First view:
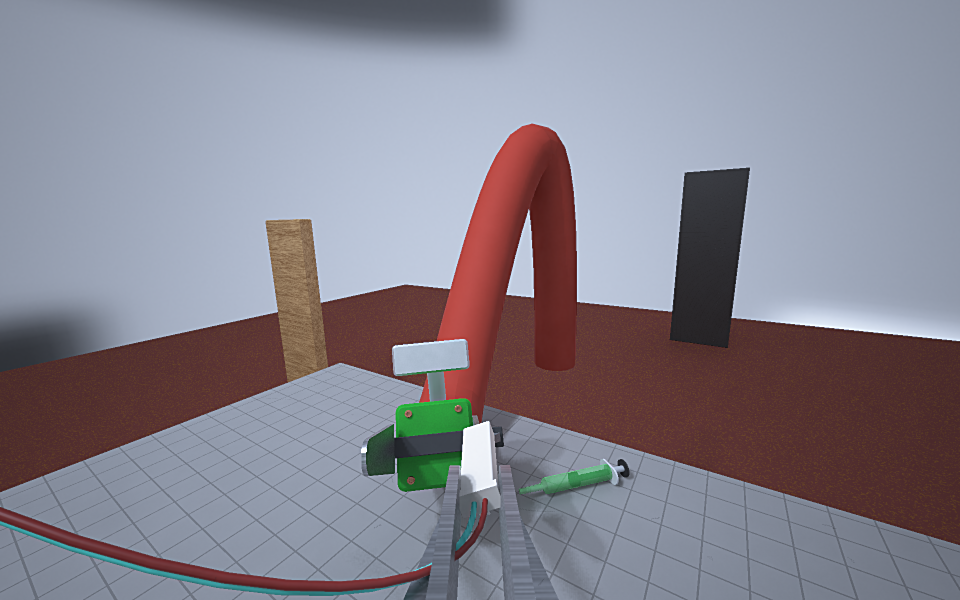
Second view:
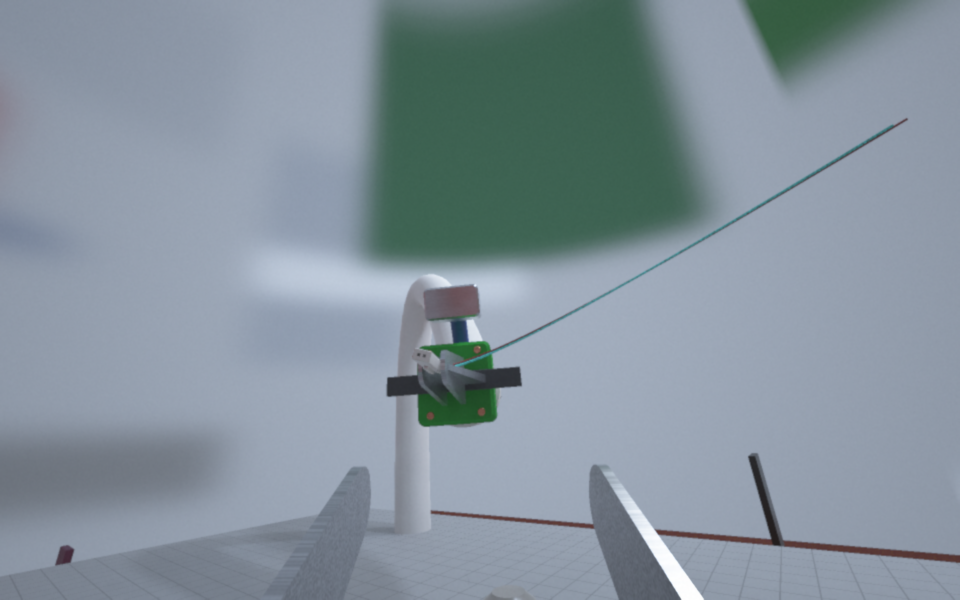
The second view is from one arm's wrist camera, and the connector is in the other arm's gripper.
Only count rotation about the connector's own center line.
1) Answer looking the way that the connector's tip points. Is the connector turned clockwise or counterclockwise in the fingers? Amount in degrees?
Counterclockwise, 18°
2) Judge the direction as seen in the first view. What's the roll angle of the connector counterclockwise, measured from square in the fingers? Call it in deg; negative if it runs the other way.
18
